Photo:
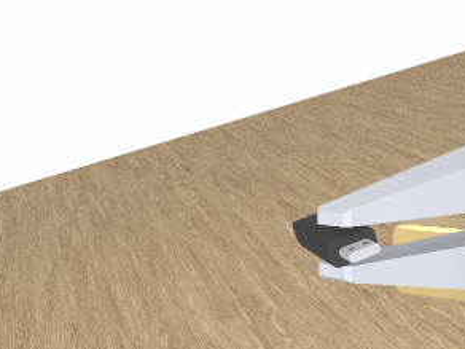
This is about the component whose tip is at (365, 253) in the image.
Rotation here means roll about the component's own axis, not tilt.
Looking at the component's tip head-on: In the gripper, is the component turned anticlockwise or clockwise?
Anticlockwise
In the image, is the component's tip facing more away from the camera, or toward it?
Toward
